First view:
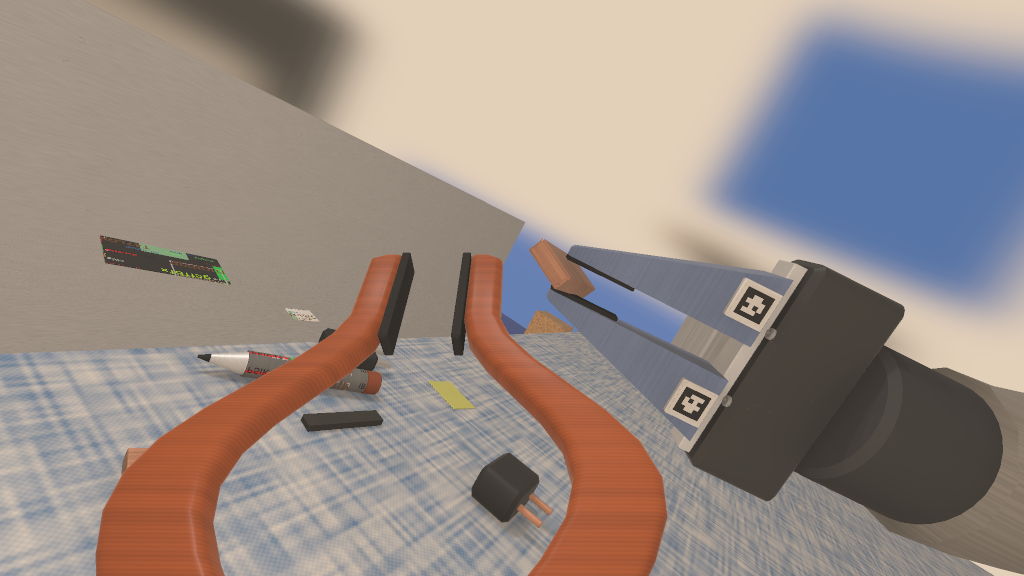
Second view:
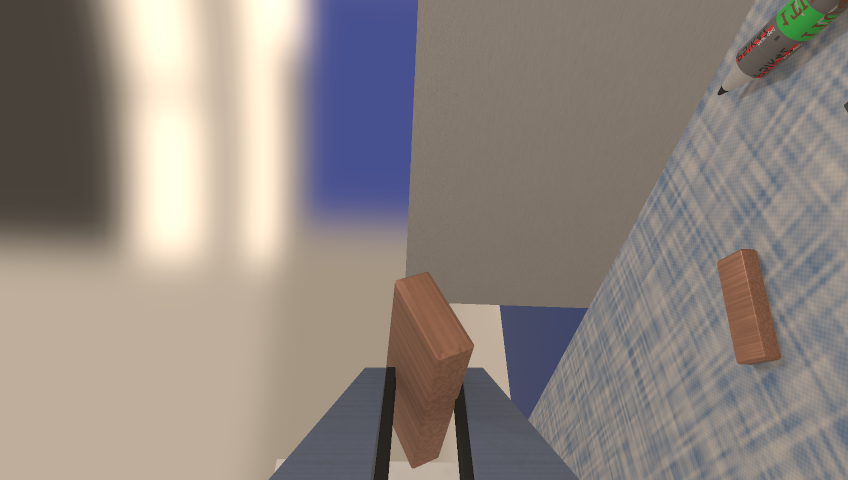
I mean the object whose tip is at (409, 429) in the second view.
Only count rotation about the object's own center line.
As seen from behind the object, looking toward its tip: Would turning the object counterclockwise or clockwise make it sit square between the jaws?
clockwise
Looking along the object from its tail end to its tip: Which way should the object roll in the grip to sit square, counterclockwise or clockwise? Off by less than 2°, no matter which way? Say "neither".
clockwise
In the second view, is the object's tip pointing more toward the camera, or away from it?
away
